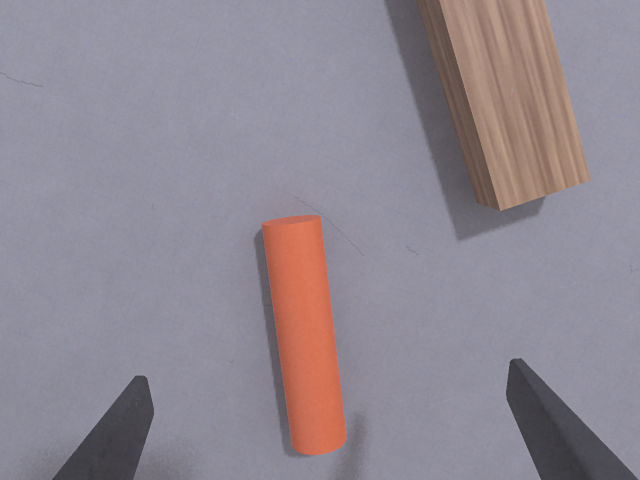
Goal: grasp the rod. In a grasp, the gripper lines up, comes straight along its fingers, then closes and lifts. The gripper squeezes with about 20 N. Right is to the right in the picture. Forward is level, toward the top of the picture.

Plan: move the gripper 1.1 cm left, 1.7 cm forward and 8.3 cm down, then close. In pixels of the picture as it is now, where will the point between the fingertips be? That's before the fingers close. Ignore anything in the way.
[294, 247]

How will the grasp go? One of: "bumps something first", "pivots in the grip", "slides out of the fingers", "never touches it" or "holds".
holds

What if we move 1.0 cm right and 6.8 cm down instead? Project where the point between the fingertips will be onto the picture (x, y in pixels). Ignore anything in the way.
[351, 303]

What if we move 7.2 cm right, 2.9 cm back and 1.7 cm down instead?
[590, 458]

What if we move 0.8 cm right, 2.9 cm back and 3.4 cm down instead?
[353, 427]
